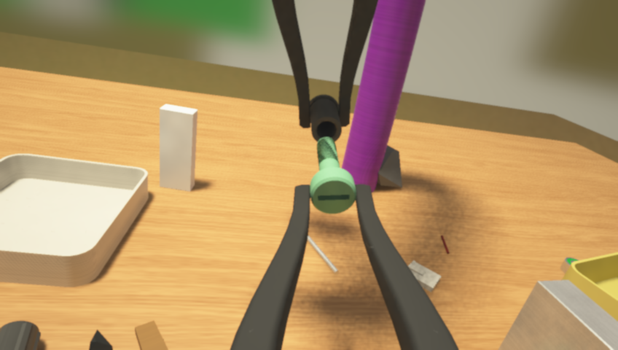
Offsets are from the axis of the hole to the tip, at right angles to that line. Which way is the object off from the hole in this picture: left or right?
left
